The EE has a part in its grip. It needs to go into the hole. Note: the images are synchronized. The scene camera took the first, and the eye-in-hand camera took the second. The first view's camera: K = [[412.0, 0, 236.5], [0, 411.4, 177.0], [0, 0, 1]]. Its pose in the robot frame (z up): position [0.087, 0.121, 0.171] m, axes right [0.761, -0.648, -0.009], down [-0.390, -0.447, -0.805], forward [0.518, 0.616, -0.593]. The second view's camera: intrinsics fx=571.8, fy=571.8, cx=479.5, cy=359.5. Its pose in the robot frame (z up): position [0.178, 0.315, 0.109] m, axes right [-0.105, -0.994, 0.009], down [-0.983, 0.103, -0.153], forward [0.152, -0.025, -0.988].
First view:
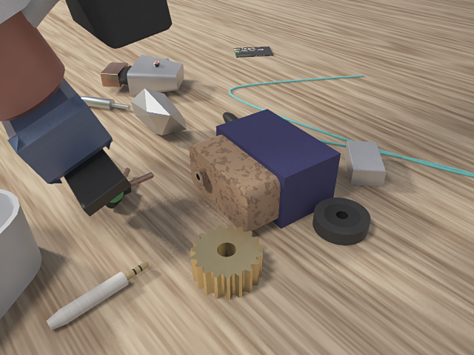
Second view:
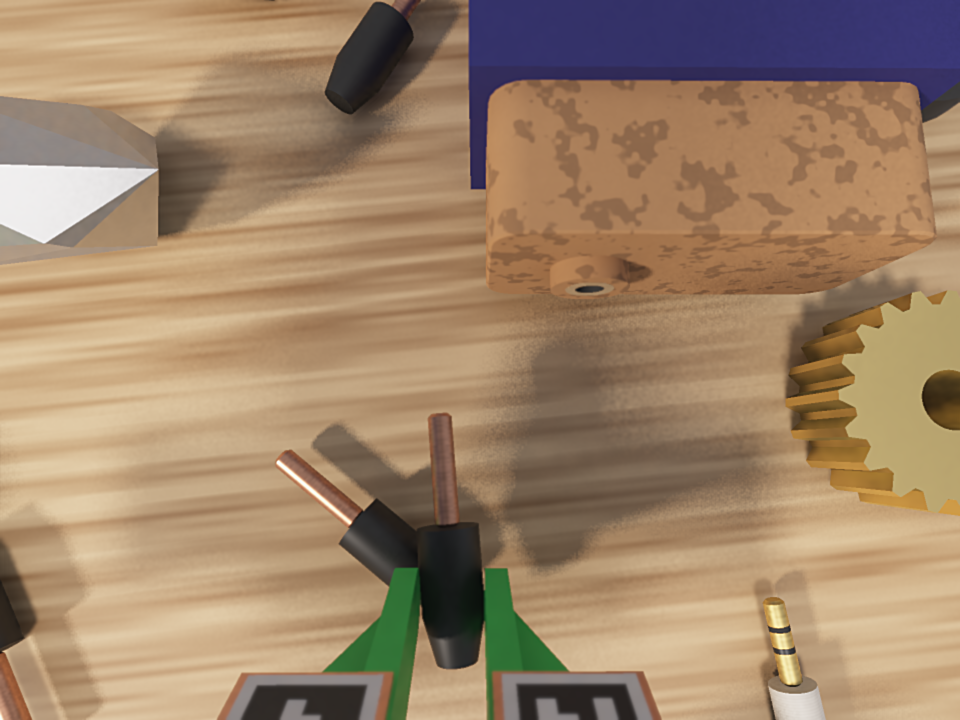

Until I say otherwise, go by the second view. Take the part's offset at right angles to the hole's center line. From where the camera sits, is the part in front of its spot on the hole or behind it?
behind
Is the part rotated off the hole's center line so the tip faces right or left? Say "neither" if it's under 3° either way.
Left
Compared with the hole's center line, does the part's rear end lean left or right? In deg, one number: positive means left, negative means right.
-5
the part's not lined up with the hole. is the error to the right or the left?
to the left
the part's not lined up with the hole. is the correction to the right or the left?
to the right
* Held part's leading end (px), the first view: [152, 174]
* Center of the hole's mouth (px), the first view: [198, 177]
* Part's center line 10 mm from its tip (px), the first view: [138, 180]
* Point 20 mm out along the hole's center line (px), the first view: [169, 188]
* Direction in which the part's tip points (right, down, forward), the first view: [0.78, -0.38, 0.51]
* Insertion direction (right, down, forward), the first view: [0.83, -0.34, 0.45]
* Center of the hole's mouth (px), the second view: [589, 289]
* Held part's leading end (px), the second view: [439, 413]
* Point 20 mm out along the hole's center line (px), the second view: [593, 412]
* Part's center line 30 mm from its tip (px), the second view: [453, 605]
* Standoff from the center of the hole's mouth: 20 mm
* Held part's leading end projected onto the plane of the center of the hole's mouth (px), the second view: [440, 296]
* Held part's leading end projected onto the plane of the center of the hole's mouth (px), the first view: [180, 164]
